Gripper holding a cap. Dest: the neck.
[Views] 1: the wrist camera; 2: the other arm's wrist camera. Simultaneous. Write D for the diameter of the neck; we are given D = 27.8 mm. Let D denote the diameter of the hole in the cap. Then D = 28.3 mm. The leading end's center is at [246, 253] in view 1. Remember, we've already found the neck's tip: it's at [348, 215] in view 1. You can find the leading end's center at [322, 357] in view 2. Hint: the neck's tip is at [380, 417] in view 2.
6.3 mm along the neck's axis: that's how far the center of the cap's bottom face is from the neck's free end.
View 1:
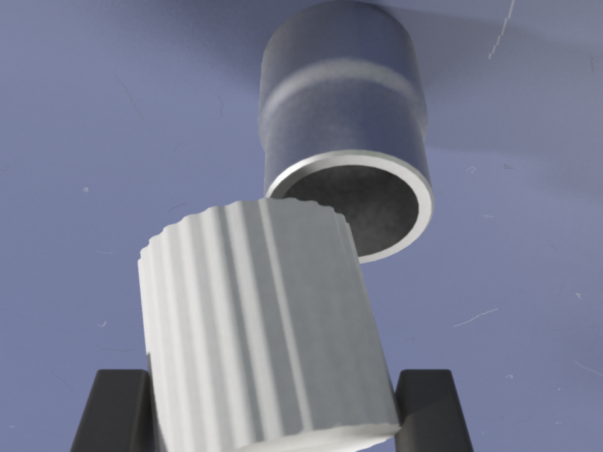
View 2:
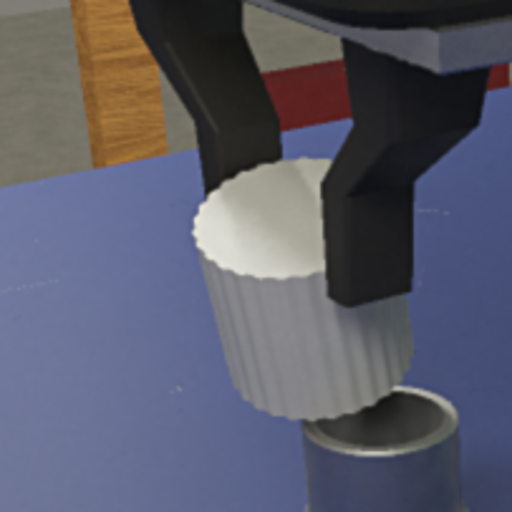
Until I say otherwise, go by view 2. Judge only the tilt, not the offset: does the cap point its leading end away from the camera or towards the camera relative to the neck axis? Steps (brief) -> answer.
If it were straight, the cap would be seen about 67° from end-on
It's seen about 50° from end-on
Its rear end leans 67 - 50 = 17° towards the camera, so its leading end points away from the camera
Final answer: Away

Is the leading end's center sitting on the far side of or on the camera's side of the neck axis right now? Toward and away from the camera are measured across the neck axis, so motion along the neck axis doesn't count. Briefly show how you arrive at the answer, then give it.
View 2: leading end at [322, 357], neck at [380, 417]
View 1: leading end at [246, 253], neck at [348, 215]
Let g be the gap along the axis, d the offset away from view 2's camera, and s the offset to the right in view 2
s ≈ -9.7 mm
In view 2 it looks 11.3 mm out along the axis: 0.9 g + 0.43 d + 0.01 s = 11.3
In view 1 it looks -16.3 mm across the axis (right is positive): -0.81 d + 0.58 s = -16.3
Solving: g = 6.4 mm, d = 13.2 mm
Final answer: Far side

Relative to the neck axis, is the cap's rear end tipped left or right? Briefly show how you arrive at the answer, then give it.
Leading end at [322, 357]
30 mm back along its center line: [294, 221]
If it were straight, that would be at [310, 196]
The difference has a component of 17.0 px left
At about 5.94 px/mm, that's 17.0 / 5.94 = 2.9 mm
Its rear end leans asin(2.9 / 30) = 6° that way, so its leading end points right
Final answer: Left

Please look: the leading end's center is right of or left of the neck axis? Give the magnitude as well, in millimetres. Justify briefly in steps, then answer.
Leading end at [322, 357], neck at [380, 417]
Gap along the axis ≈ 6.3 mm
Pushed straight on, it lands at [324, 389]
Its miss has a component of 54.4 px left
Scale that way ≈ 5.59 px/mm
Offset = 54.4 / 5.59 = 9.7 mm
Final answer: Left, 9.7 mm

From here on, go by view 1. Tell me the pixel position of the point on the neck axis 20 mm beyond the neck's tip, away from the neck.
[355, 321]

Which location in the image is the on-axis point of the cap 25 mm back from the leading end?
[275, 411]

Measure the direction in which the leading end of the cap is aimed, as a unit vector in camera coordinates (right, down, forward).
[-0.20, -0.87, 0.44]

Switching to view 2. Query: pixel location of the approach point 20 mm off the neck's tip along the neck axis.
[375, 311]

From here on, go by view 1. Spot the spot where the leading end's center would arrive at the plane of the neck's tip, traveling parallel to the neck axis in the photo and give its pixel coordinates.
[249, 222]

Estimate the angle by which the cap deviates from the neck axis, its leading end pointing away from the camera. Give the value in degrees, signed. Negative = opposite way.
-13

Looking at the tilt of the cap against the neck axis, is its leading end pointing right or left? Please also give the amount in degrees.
Left, 12°

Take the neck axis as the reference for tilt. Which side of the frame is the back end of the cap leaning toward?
Right
